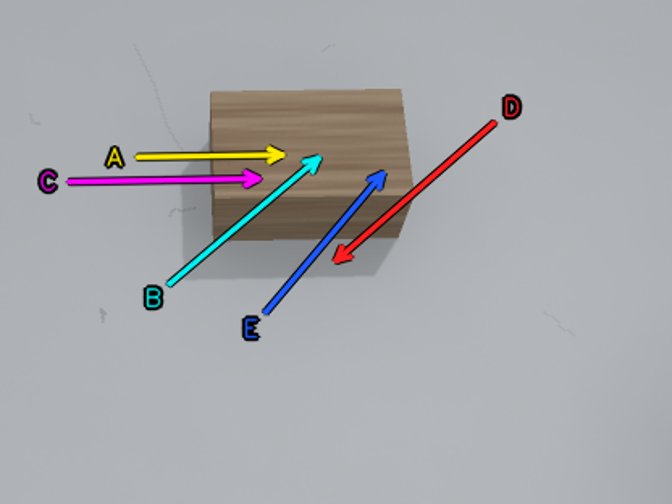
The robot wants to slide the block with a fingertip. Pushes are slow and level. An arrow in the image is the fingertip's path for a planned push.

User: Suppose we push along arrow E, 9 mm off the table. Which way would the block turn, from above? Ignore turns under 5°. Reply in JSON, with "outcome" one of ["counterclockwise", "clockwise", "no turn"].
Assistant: {"outcome": "counterclockwise"}
